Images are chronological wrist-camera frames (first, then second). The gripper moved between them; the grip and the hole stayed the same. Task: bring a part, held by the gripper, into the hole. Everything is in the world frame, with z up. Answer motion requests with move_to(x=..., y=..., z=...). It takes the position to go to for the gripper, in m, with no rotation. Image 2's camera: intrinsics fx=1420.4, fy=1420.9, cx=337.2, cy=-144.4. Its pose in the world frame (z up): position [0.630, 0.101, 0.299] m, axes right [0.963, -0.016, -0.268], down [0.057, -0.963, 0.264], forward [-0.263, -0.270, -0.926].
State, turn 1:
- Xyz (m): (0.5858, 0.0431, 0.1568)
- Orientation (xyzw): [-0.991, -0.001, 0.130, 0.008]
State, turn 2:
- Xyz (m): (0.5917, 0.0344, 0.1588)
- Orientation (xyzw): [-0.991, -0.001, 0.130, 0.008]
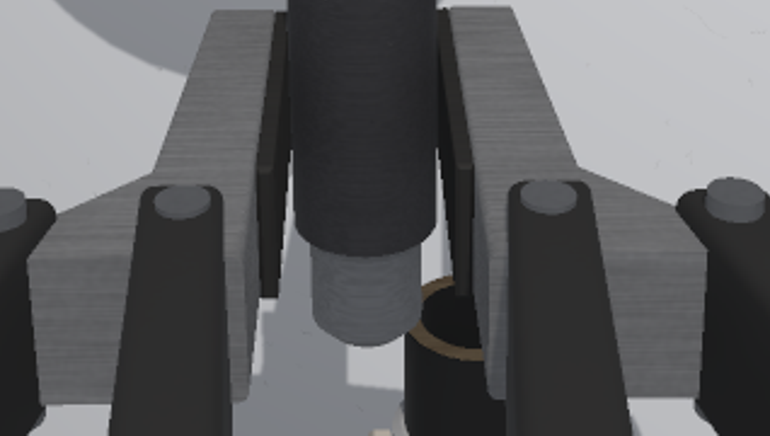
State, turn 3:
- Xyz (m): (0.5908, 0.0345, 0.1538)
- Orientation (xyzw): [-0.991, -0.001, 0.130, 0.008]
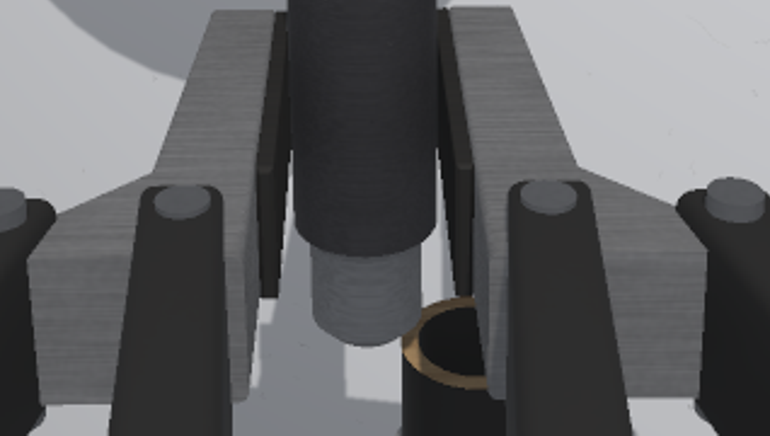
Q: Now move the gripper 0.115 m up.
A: move_to(x=0.5908, y=0.0345, z=0.2688)
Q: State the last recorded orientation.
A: [-0.991, -0.001, 0.130, 0.008]
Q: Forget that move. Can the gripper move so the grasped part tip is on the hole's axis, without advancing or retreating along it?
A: move_to(x=0.6030, y=0.0346, z=0.1506)
